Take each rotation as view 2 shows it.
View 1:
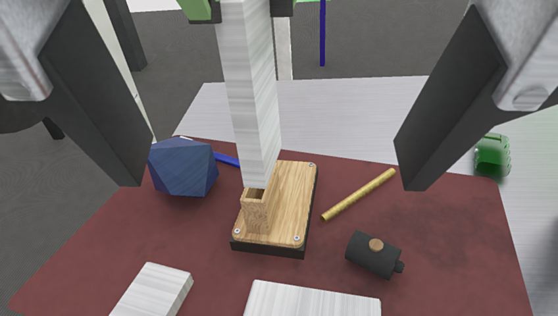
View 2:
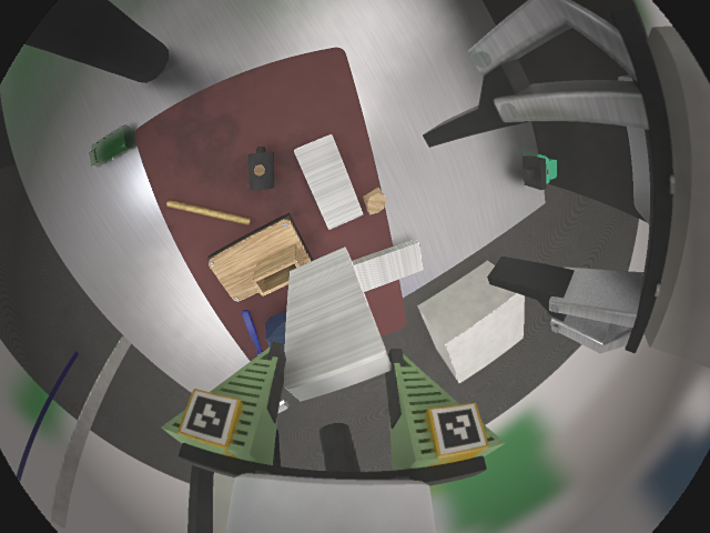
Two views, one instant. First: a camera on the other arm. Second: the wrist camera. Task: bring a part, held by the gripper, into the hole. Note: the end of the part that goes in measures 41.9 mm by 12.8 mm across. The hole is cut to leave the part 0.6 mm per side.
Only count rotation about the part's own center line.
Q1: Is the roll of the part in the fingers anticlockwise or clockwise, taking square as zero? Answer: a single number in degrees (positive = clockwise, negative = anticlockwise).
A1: -25.3
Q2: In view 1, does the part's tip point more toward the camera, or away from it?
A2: Away
